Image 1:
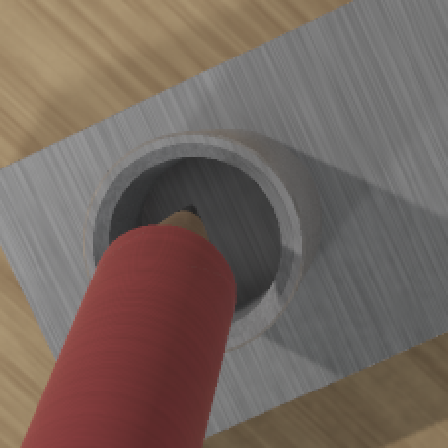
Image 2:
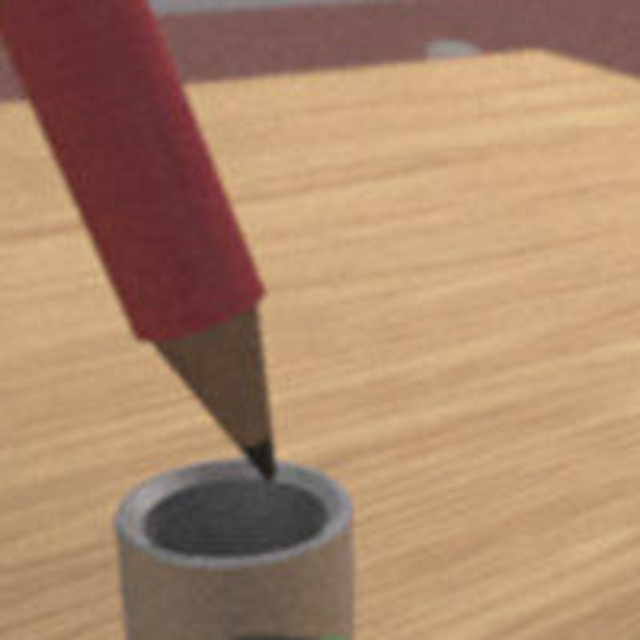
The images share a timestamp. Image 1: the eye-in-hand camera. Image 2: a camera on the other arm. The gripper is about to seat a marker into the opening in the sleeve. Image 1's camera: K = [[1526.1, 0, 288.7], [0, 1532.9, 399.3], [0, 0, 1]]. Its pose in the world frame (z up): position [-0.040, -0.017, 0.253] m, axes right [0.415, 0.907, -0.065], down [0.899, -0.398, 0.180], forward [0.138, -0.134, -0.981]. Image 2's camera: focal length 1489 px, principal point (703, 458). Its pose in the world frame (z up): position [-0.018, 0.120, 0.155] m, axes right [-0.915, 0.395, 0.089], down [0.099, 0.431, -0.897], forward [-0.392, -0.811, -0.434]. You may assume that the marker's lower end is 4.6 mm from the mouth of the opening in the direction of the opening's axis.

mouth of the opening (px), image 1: (192, 245)
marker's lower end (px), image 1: (190, 211)
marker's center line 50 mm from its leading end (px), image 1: (119, 432)
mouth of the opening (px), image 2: (236, 506)
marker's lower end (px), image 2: (271, 477)
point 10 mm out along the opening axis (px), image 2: (232, 431)
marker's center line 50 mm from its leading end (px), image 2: (94, 63)
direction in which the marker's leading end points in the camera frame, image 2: [0.26, 0.88, 0.40]
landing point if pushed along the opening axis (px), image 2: (272, 511)
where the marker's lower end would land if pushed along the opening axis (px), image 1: (195, 208)

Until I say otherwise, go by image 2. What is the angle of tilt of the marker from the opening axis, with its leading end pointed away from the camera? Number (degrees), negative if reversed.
-7.0

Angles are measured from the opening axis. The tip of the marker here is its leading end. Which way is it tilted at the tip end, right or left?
right

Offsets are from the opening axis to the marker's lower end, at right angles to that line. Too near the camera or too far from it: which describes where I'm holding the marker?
Too near the camera.

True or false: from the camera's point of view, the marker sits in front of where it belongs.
True

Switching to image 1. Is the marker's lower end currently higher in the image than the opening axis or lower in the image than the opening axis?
higher
